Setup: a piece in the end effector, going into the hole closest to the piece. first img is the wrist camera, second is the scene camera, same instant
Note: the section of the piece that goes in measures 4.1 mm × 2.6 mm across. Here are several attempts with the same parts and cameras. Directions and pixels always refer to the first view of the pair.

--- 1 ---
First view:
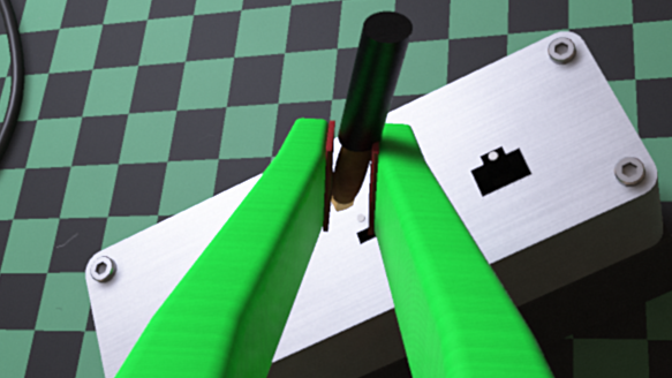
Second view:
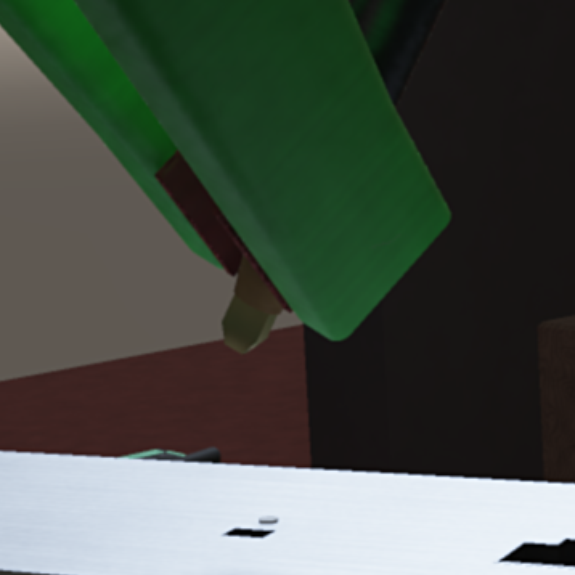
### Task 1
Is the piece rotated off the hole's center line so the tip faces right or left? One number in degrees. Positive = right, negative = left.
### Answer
-26
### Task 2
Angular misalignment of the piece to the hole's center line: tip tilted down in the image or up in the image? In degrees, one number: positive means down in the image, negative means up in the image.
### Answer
12
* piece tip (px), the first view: [340, 208]
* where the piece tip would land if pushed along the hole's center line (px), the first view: [367, 235]
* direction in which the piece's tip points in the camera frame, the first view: [-0.15, 0.60, 0.78]

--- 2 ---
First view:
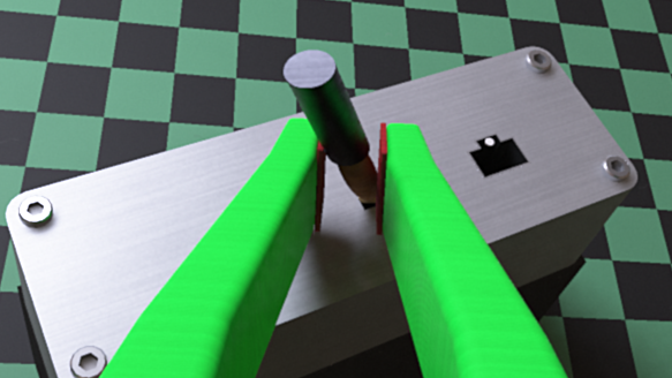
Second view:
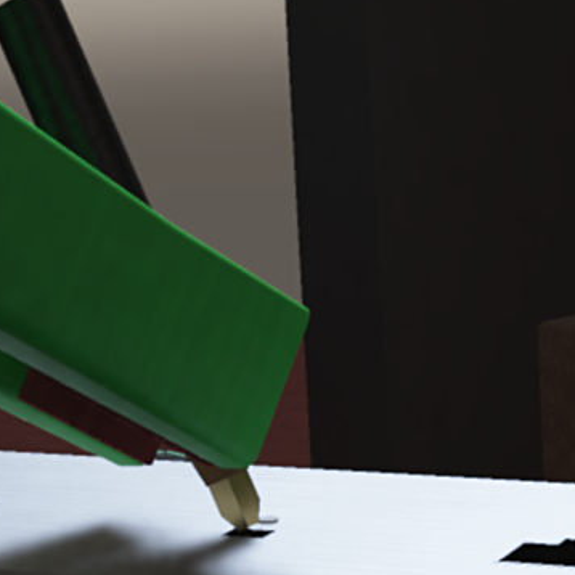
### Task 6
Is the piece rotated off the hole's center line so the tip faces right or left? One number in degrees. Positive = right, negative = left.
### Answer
17
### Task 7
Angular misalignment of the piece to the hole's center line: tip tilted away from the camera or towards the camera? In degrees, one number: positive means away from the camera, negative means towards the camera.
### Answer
16
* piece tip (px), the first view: [372, 199]
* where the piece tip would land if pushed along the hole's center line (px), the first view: [371, 201]
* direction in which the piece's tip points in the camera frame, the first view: [0.19, 0.45, 0.87]
